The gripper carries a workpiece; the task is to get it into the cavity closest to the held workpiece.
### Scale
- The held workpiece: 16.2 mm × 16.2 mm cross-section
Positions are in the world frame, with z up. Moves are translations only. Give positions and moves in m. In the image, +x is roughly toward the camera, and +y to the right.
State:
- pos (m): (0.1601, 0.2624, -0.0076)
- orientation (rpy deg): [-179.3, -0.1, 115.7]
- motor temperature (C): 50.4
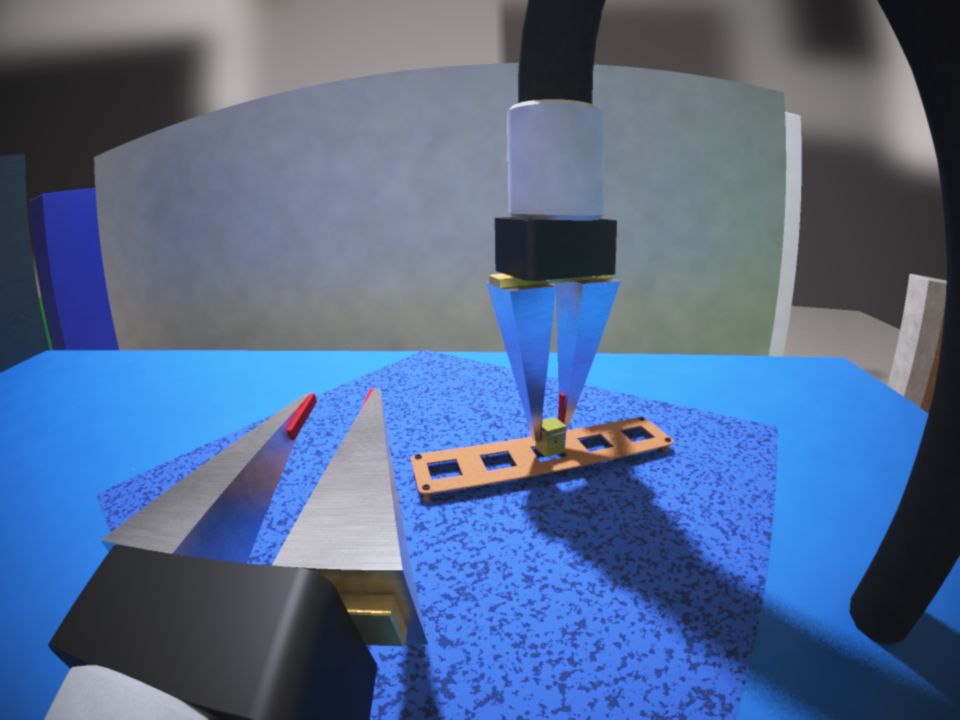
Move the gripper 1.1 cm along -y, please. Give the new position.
(0.1601, 0.2514, -0.0076)
